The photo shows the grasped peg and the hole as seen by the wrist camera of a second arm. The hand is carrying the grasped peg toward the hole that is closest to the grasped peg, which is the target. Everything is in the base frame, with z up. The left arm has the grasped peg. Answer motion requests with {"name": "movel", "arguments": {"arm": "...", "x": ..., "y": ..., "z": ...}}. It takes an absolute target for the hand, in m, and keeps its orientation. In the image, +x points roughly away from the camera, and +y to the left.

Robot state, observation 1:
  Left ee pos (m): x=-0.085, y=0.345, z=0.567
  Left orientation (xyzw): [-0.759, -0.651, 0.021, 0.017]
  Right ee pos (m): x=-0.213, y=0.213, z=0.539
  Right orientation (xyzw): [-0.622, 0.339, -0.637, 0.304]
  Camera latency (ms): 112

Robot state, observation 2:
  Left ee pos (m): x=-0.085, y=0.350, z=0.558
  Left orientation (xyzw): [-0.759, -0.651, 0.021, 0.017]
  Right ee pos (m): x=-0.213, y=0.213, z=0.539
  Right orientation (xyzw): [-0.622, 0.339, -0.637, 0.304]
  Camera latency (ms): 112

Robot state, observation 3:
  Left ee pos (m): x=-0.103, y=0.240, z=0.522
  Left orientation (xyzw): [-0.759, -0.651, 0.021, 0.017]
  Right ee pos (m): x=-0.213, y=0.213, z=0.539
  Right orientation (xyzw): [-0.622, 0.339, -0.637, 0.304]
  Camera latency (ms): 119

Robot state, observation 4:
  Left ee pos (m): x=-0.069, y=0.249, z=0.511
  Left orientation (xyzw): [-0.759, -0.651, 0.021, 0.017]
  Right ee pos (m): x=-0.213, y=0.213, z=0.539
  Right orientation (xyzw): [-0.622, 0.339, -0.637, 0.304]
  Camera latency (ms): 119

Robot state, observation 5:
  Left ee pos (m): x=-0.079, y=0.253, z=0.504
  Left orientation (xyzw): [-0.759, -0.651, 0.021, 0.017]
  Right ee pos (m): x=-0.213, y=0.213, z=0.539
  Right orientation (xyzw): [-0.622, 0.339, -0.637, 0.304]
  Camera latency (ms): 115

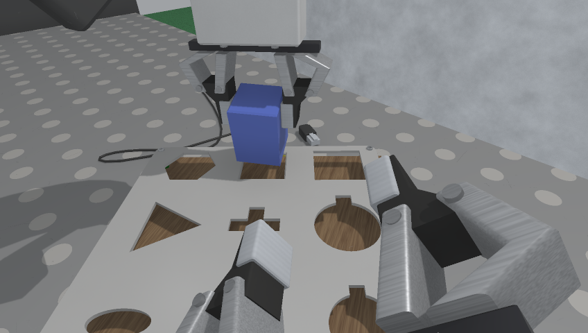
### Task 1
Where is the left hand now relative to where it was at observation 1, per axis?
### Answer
x=0.006, y=-0.092, z=-0.063

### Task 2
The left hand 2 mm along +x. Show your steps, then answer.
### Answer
Now at x=-0.079, y=0.253, z=0.504
Move by x=0.002, y=0.000, z=0.000
x: -0.079 + 0.002 = -0.077
y: 0.253 + 0.000 = 0.253
z: 0.504 + 0.000 = 0.504
Answer: {"name": "movel", "arguments": {"arm": "left", "x": -0.077, "y": 0.253, "z": 0.504}}
